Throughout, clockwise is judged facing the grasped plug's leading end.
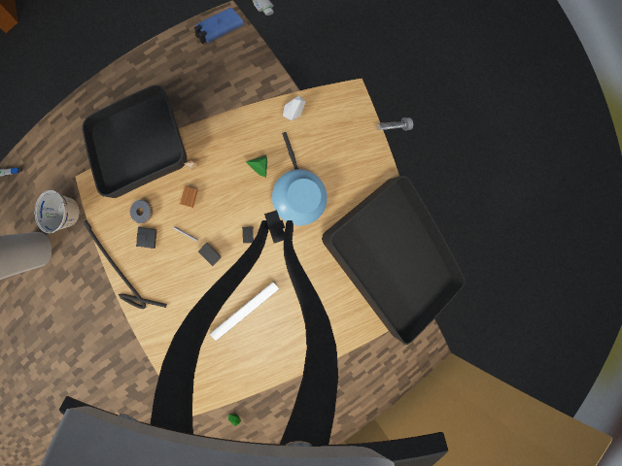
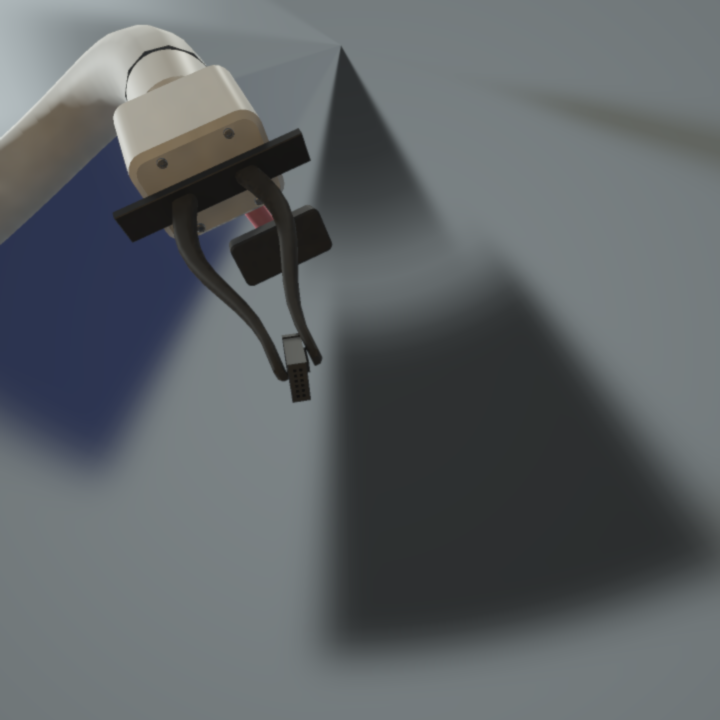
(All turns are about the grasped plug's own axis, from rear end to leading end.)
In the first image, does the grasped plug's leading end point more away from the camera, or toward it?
Away

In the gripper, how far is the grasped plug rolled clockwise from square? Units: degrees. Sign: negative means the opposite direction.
18
